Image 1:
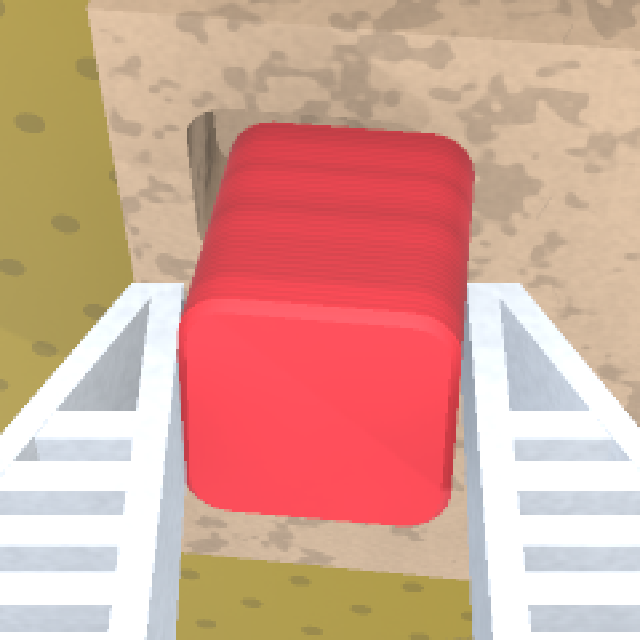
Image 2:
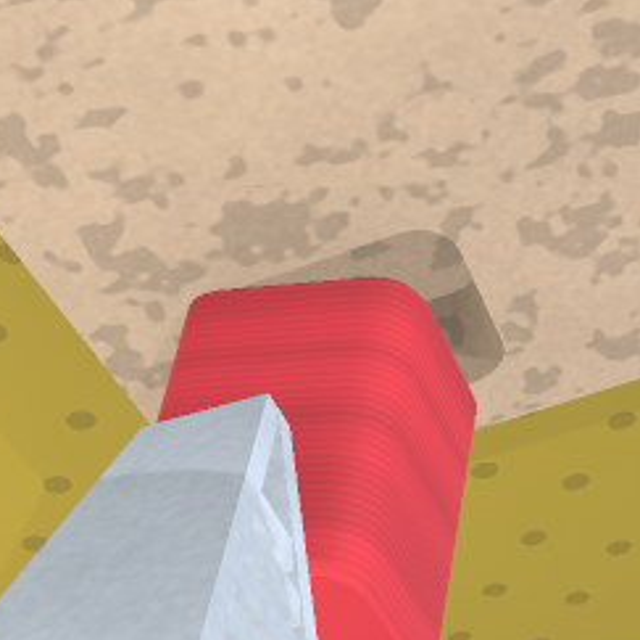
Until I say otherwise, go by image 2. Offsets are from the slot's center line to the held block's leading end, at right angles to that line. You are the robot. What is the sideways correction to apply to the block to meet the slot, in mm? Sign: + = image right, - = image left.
+2 mm
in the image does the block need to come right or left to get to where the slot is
right
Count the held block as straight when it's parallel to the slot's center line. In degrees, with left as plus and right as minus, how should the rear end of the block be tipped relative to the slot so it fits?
-17.3°
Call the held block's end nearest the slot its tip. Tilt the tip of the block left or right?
Left
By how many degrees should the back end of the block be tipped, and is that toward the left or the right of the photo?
17.3°, toward the right.
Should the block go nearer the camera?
No
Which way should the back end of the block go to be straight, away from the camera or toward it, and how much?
Toward the camera, 4.0 degrees.
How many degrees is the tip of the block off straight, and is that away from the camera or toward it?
4.0°, toward the camera
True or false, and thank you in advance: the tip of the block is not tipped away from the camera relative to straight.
True
